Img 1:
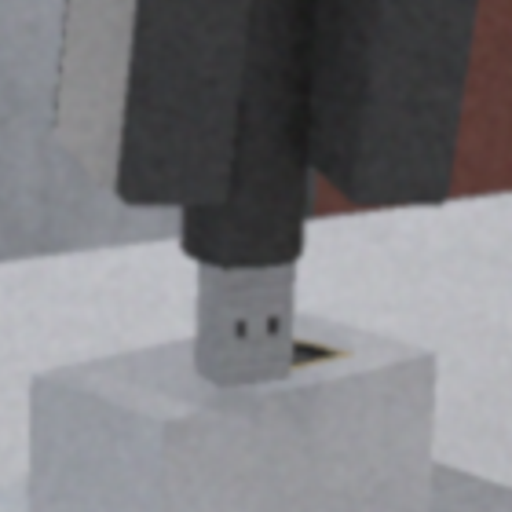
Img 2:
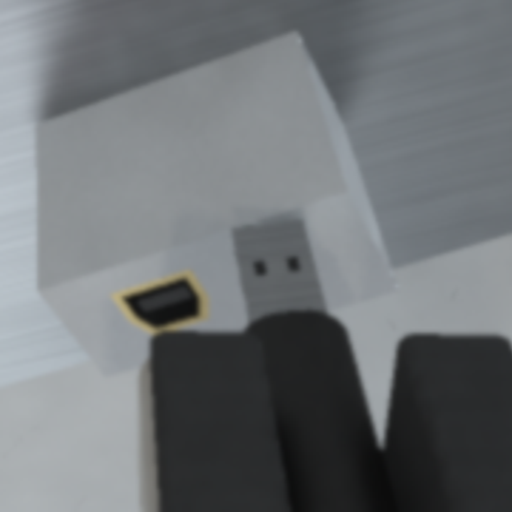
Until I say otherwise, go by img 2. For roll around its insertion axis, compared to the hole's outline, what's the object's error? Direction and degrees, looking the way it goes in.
Clockwise 15.5°

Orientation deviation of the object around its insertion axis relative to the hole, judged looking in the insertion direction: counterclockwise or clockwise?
clockwise

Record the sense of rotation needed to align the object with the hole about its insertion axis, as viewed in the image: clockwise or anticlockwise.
anticlockwise

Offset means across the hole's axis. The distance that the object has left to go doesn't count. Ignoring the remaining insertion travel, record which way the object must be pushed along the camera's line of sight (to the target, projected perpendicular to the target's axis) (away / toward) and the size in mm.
Away, 13 mm

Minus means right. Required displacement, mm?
13 mm

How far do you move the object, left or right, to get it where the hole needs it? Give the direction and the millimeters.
13 mm left
